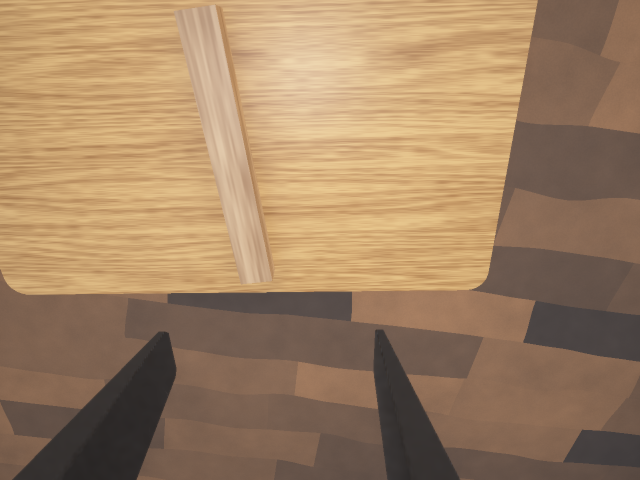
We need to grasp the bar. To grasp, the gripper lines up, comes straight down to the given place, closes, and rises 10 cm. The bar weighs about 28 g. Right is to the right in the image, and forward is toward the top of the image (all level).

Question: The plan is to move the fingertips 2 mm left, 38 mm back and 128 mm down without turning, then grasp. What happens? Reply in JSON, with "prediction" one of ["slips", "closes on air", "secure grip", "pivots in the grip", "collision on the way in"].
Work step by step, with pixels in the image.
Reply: Open fingertips: (247, 261) and (344, 260)
Their height above the table: 10 mm
Way in: a finger hits the bar at (244, 255).
Answer: {"prediction": "collision on the way in"}
